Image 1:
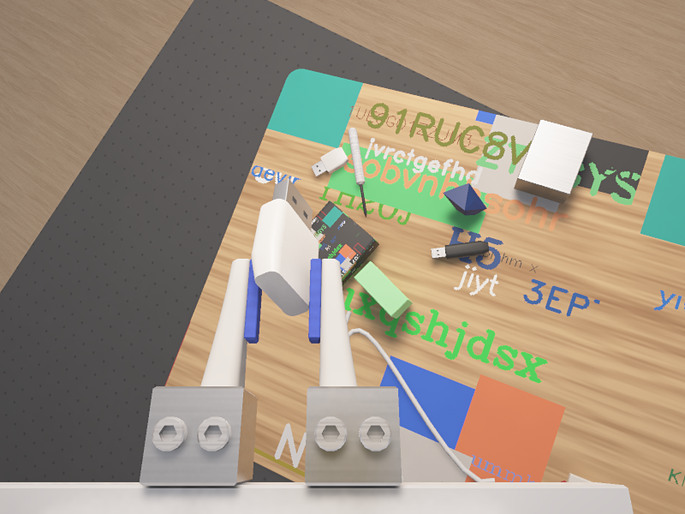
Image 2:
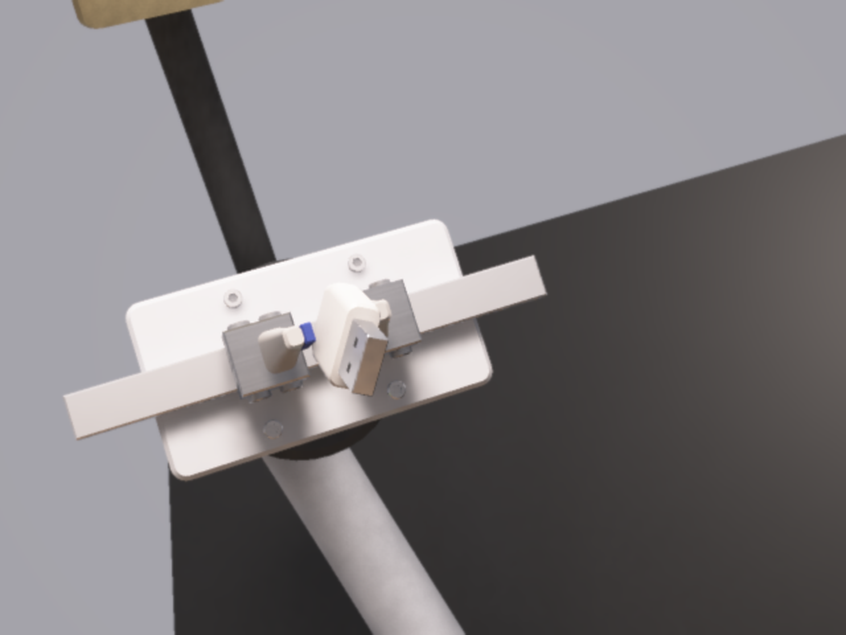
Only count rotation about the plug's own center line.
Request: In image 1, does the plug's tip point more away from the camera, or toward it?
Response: Away
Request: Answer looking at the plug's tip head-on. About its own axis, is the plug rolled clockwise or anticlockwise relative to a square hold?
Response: Clockwise
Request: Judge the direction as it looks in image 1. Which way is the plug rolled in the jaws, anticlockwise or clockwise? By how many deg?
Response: 28.6 degrees anticlockwise
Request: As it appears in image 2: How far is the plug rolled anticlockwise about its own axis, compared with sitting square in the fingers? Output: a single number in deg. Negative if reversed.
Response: -28.6
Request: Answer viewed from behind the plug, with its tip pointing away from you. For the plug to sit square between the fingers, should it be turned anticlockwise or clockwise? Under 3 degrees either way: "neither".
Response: Clockwise
